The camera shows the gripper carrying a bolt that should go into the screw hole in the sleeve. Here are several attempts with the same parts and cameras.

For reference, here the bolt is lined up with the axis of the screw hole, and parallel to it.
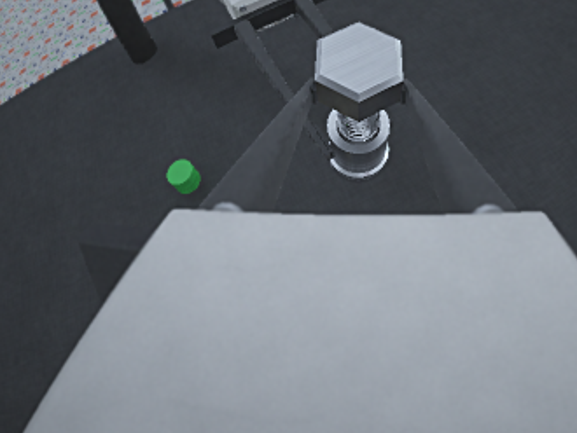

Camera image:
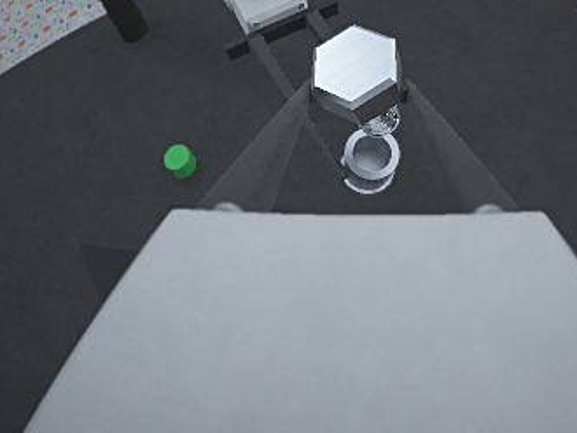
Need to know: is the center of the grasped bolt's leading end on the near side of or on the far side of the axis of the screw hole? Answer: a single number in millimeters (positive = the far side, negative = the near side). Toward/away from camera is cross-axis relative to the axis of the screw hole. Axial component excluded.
6.3
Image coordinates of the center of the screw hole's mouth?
(372, 152)
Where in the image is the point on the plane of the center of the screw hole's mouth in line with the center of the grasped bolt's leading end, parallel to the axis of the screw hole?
(372, 141)
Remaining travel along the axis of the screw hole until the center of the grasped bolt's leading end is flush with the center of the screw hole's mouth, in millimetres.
Hard to tell at this size: roughly 28 to 52 mm. A closer look would help.

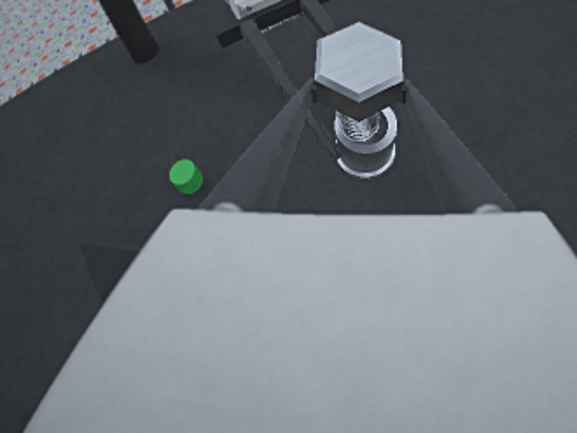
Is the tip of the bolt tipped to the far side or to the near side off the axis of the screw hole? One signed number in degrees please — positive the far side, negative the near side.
0
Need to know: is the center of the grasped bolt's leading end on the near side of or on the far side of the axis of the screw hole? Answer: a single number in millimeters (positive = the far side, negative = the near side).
-0.2
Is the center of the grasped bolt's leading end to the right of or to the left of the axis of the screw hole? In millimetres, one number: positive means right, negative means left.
-3.5
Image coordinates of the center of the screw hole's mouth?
(365, 124)
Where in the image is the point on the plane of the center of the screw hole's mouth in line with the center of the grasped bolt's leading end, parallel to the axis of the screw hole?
(358, 124)
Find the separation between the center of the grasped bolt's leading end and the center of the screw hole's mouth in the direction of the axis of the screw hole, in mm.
1.8

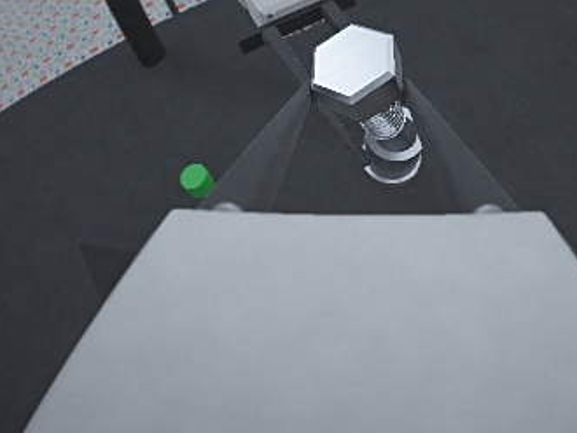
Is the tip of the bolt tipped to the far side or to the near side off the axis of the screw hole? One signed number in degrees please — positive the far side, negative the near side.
4
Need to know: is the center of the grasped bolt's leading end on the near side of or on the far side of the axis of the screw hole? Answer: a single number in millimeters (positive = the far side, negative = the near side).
0.9
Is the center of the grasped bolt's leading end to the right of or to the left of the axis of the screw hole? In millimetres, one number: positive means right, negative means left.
-5.7
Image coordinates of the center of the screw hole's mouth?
(395, 132)
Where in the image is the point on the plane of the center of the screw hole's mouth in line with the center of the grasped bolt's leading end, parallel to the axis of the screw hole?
(384, 129)
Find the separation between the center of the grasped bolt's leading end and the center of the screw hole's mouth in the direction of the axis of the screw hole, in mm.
8.0

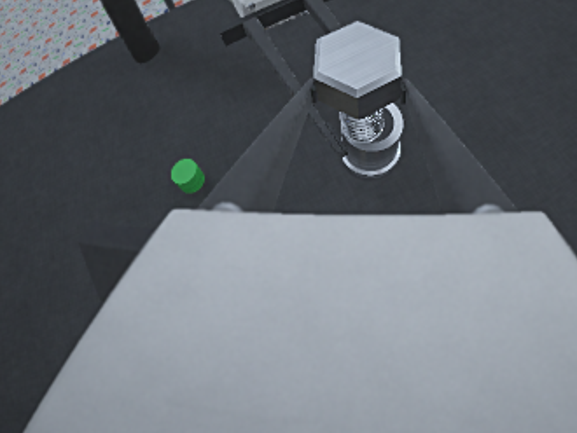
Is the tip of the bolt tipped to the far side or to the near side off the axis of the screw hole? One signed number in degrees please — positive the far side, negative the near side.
-2
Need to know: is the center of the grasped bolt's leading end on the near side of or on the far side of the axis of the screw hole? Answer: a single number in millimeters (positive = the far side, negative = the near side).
-2.1
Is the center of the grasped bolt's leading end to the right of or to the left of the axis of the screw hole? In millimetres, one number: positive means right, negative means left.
-4.3
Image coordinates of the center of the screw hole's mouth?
(371, 122)
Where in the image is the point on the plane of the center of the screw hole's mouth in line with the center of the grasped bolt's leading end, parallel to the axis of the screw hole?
(362, 126)
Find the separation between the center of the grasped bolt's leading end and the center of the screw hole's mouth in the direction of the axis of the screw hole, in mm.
0.8

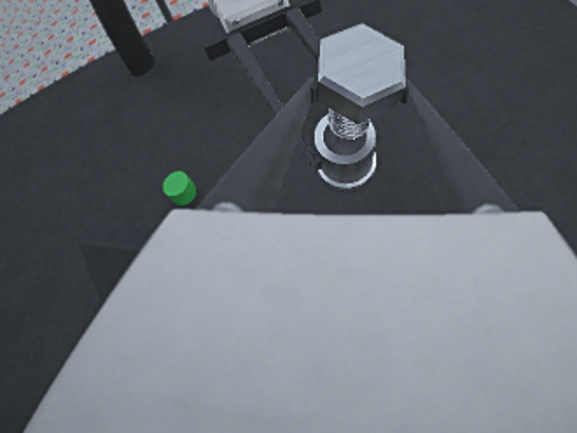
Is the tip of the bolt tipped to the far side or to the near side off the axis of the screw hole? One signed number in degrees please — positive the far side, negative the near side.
5
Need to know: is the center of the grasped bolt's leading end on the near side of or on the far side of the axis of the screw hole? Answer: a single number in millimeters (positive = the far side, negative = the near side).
4.1
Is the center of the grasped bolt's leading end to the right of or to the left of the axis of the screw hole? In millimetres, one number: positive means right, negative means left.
2.0
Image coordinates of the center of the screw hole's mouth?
(344, 135)
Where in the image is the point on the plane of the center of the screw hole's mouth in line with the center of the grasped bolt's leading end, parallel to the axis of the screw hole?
(348, 128)
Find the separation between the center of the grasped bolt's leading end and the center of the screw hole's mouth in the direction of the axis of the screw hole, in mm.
7.6

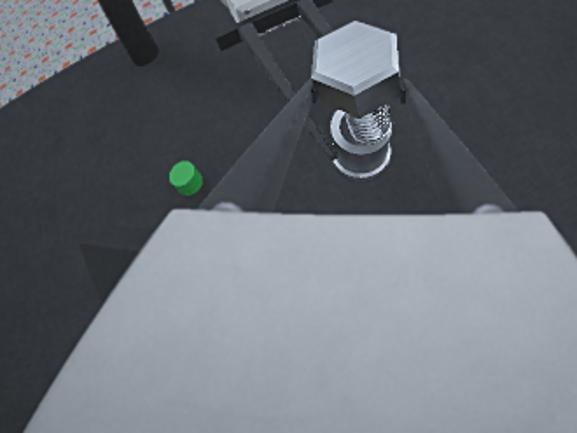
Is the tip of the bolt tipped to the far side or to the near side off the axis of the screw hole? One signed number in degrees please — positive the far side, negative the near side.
-4
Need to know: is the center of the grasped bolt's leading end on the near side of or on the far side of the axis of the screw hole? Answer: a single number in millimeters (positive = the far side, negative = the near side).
-3.4
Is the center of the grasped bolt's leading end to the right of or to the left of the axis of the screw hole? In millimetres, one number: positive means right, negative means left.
4.3
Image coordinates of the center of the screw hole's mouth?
(361, 126)
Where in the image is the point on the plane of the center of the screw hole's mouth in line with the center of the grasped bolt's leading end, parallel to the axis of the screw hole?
(369, 133)
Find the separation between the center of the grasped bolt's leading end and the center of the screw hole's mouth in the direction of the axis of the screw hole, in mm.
6.9

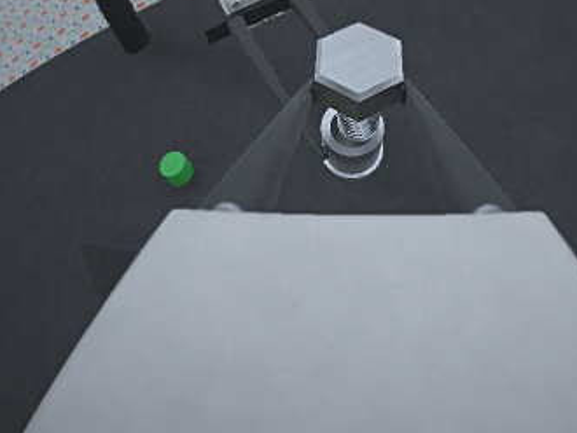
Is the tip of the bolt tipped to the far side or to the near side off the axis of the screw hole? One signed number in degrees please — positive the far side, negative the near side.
-2
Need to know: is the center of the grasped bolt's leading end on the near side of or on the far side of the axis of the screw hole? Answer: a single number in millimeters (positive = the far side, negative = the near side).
1.8
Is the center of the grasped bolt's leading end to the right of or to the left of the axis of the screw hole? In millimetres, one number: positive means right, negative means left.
2.7
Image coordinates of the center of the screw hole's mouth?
(352, 126)
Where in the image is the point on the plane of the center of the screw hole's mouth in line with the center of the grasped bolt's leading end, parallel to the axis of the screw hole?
(358, 123)
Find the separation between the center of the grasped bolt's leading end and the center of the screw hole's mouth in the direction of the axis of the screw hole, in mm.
0.5
